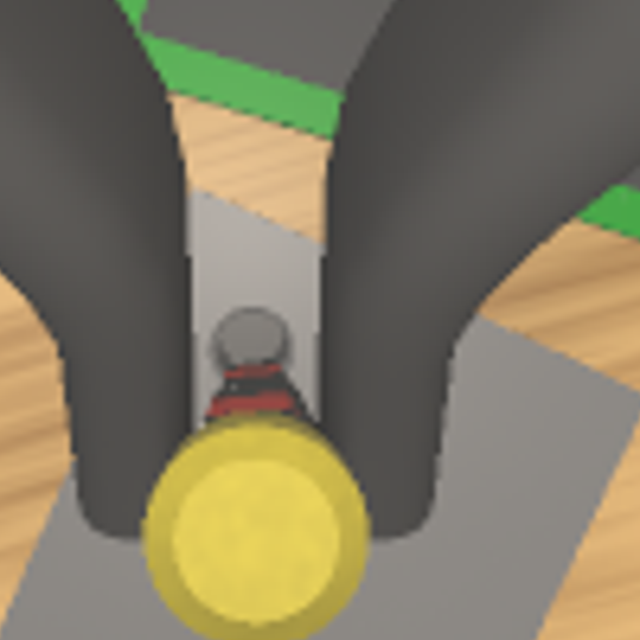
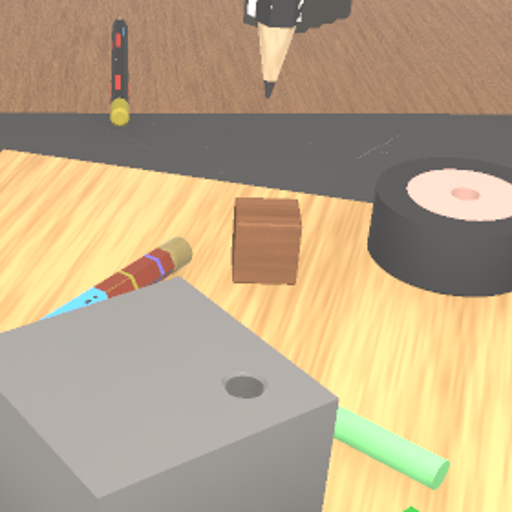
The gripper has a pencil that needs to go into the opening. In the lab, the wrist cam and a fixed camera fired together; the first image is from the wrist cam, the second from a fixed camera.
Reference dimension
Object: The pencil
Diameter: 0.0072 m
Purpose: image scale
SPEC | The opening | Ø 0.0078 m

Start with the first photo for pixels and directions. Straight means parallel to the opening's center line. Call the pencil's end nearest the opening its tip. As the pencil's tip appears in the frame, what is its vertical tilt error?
Tip tilted down
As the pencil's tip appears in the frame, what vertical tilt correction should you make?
Tip tilted up
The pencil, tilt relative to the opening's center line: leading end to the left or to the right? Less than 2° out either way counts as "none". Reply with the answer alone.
none
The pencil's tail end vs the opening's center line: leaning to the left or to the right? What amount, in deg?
0°
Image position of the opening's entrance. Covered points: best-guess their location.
[252, 349]
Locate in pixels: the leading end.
[256, 394]
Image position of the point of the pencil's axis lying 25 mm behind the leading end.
[256, 407]
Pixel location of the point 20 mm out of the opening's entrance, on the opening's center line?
[253, 362]
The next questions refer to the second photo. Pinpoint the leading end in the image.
[267, 97]
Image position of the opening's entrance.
[244, 384]
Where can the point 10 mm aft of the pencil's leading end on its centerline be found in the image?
[275, 34]
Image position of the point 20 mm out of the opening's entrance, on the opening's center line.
[252, 295]
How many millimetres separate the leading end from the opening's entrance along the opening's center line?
56.9 mm
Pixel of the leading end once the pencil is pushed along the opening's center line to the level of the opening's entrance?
[244, 384]
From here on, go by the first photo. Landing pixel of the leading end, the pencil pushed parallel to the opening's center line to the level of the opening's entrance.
[252, 350]
